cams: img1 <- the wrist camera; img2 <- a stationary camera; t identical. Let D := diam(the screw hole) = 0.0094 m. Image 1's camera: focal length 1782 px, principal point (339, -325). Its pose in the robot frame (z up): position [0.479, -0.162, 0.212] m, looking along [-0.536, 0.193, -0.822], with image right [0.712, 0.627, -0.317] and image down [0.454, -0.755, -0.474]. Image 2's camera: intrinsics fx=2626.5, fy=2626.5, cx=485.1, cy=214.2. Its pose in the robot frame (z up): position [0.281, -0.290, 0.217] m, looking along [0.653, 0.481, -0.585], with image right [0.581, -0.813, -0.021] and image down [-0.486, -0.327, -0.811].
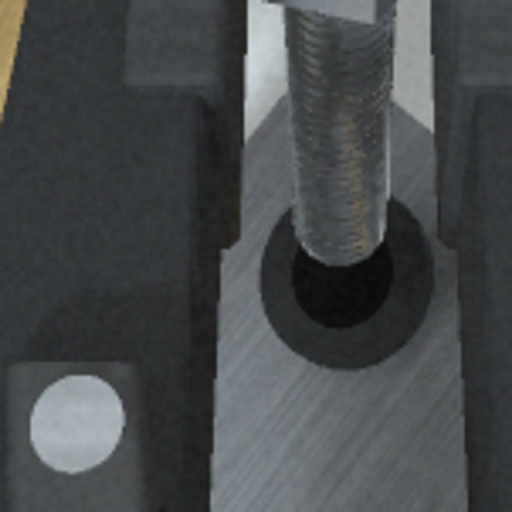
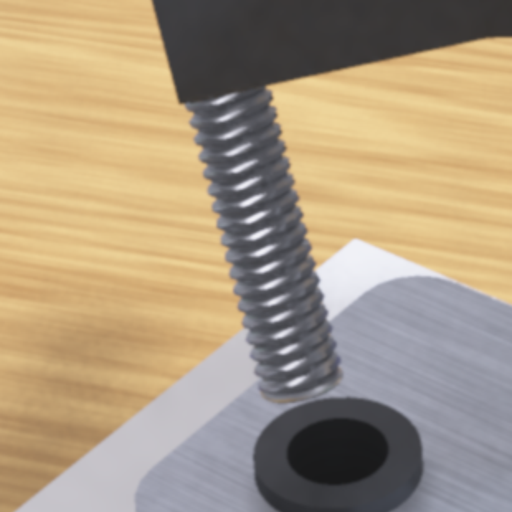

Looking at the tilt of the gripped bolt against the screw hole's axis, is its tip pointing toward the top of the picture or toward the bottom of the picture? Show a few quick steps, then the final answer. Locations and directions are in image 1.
Tip at (339, 222)
30 mm back along its center line: (340, 55)
If it were straight, that would be at (206, 127)
The difference has a component of 67.2 px toward the top of the picture
At about 13.81 px/mm, that's 67.2 / 13.81 = 4.9 mm
Its back end leans asin(4.9 / 30) = 9° that way, so its tip points toward the bottom of the picture
=> Down
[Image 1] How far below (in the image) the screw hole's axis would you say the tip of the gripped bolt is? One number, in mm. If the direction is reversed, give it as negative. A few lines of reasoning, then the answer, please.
Tip at (339, 222), screw hole at (342, 272)
Gap along the axis ≈ 6.3 mm
Pushed straight in, it lands at (362, 238)
Its miss has a component of 31.9 px toward the top of the picture
Scale that way ≈ 11.79 px/mm
Offset = 31.9 / 11.79 = 2.7 mm
=> -2.7
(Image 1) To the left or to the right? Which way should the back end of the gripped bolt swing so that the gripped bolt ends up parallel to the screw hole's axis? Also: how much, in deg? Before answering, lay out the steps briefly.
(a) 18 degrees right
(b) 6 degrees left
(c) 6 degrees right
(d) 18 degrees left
Tip at (339, 222)
30 mm back along its center line: (340, 55)
If it were straight, that would be at (206, 127)
The difference has a component of 123.5 px to the right
At about 13.17 px/mm, that's 123.5 / 13.17 = 9.4 mm
Its back end leans asin(9.4 / 30) = 18° that way, so its tip points to the left
=> d
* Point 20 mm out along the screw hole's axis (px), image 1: (261, 220)
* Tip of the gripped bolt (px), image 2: (302, 386)
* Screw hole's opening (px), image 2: (337, 451)
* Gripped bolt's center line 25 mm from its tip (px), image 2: (236, 127)
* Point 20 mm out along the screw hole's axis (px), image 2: (325, 276)
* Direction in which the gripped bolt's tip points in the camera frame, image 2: [0.21, 0.93, 0.31]
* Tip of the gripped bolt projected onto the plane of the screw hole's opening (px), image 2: (307, 439)
